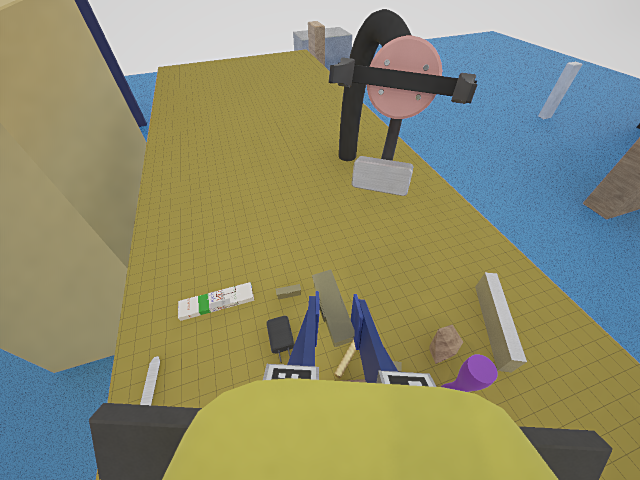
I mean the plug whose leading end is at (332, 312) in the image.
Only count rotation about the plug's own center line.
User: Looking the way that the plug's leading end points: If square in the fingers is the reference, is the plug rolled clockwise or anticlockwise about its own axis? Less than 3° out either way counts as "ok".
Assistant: anticlockwise
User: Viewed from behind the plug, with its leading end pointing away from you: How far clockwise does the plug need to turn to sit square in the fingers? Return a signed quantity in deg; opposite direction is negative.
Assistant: 20.7
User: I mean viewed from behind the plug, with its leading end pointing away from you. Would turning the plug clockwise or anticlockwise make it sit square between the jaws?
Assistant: clockwise
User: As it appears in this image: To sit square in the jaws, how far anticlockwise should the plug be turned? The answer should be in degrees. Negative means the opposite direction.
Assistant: -20.7
